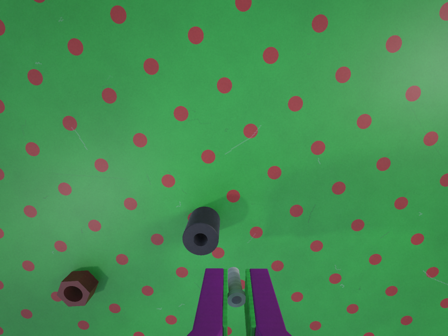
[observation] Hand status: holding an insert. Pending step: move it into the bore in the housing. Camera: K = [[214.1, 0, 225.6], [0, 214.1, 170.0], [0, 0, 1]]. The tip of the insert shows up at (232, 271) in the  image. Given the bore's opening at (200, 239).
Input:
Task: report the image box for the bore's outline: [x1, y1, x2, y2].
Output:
[193, 233, 207, 246]
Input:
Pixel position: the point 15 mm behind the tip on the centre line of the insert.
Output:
(236, 297)
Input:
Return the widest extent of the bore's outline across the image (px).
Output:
14 px
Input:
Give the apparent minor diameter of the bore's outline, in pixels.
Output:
13 px
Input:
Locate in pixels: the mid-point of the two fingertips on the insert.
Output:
(236, 286)
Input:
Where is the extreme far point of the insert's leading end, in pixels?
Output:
(232, 276)
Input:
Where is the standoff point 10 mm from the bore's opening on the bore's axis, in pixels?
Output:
(197, 250)
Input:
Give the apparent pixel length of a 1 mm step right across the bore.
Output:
1.8
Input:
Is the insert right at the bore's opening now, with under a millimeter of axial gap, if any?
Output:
No
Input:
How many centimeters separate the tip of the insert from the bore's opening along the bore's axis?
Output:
0.90 cm
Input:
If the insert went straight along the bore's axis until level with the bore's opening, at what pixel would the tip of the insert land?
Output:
(232, 260)
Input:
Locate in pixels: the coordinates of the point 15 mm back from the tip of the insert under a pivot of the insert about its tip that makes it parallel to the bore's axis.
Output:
(233, 295)
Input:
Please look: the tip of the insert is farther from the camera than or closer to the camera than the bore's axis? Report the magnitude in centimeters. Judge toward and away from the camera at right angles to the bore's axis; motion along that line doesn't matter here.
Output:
Farther, 1.13 cm
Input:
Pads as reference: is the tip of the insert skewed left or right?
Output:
Left
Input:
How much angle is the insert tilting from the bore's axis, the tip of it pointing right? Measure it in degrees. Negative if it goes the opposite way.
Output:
-5.1
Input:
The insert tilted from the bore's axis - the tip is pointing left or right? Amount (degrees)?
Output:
Left, 5.1 degrees
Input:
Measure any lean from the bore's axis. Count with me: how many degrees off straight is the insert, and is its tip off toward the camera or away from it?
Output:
4.9 degrees, toward the camera.
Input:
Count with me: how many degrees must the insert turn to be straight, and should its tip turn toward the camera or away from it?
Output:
4.9 degrees, away from the camera.
